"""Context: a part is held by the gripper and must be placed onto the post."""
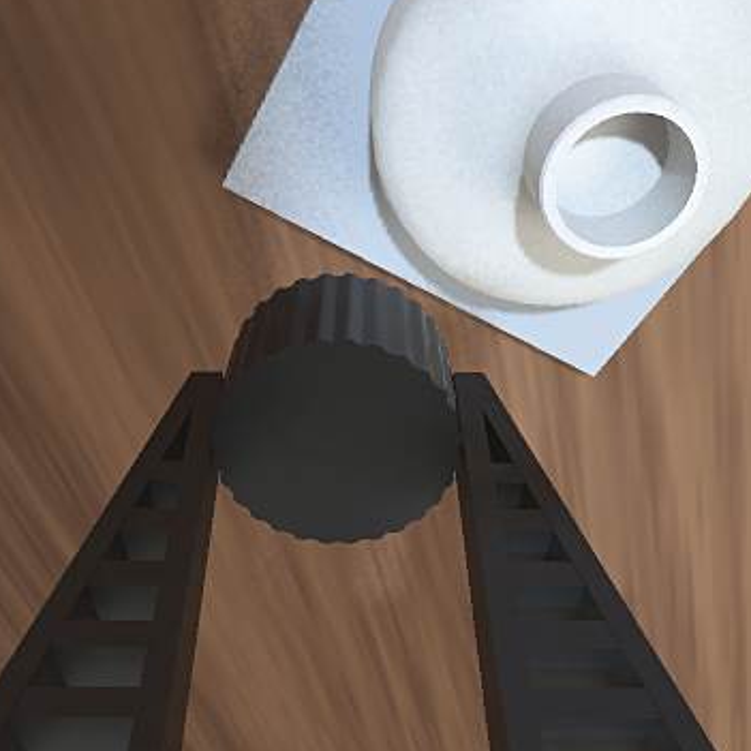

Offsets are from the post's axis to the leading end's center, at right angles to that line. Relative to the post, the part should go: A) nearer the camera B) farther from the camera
A
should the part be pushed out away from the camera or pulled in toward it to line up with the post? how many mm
pulled in toward the camera, 9 mm
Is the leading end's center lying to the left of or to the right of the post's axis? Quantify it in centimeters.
Left, 4.1 cm
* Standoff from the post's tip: 0.8 cm
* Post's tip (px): (625,182)
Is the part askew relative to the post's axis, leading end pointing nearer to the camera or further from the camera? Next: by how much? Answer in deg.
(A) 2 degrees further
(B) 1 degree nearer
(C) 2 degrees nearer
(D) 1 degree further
A
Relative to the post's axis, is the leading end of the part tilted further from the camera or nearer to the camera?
Further
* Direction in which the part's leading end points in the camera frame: [0.02, -0.52, 0.86]
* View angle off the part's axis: 31 degrees
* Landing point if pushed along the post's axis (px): (340,341)
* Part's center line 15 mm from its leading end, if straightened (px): (339,443)
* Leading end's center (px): (340,373)
